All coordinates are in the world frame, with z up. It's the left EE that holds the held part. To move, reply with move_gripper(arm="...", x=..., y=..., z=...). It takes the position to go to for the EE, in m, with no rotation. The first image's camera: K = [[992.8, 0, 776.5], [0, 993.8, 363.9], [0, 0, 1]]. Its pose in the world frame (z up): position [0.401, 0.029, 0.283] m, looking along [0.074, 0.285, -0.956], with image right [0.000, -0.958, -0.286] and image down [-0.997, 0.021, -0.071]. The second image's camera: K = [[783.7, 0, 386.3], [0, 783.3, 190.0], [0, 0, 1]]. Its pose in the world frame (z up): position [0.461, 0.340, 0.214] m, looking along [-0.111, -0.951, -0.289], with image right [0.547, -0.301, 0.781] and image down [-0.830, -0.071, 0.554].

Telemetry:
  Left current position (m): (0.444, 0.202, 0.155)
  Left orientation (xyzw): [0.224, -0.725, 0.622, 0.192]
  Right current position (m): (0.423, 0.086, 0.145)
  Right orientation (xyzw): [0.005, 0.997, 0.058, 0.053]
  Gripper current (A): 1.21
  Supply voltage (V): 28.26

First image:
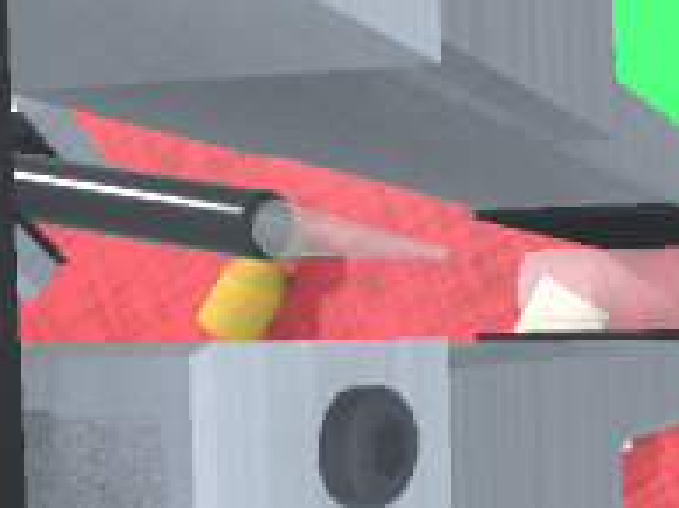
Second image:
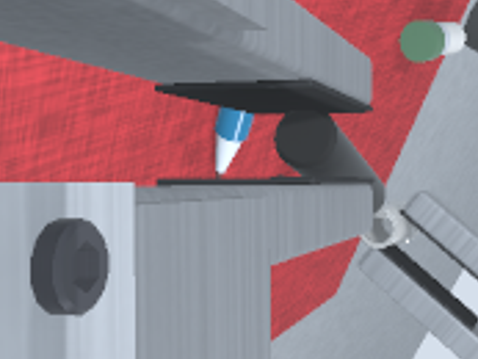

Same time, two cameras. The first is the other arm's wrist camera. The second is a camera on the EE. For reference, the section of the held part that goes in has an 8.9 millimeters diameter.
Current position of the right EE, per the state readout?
(0.423, 0.086, 0.145)
